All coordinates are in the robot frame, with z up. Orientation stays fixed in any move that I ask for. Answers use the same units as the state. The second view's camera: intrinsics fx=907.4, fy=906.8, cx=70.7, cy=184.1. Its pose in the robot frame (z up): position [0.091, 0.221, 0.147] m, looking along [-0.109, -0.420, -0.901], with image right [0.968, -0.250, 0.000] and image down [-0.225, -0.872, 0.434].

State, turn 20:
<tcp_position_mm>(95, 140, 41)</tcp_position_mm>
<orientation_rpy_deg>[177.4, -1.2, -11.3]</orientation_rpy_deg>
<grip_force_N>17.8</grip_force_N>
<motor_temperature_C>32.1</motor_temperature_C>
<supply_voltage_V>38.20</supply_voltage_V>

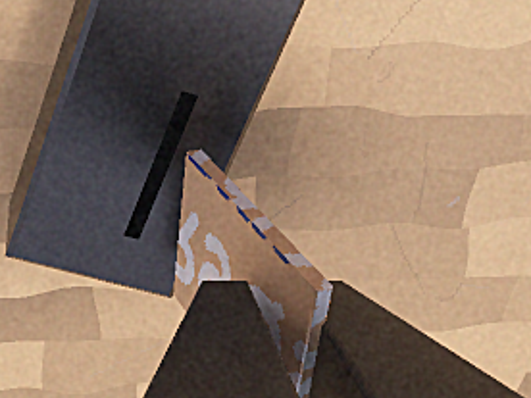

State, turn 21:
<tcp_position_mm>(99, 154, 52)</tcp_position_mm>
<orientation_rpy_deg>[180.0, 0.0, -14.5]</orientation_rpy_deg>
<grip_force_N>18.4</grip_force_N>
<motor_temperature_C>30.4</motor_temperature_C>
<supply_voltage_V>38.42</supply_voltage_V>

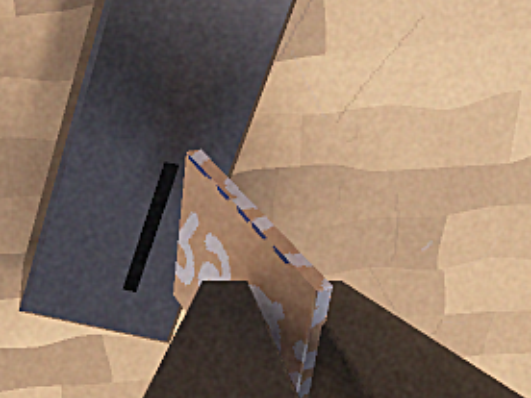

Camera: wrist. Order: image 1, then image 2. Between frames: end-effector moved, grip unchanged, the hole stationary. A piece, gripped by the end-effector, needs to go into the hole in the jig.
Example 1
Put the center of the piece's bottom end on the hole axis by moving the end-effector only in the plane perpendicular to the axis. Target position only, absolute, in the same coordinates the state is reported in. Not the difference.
(93, 145, 52)

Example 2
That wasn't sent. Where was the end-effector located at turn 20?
(95, 140, 41)
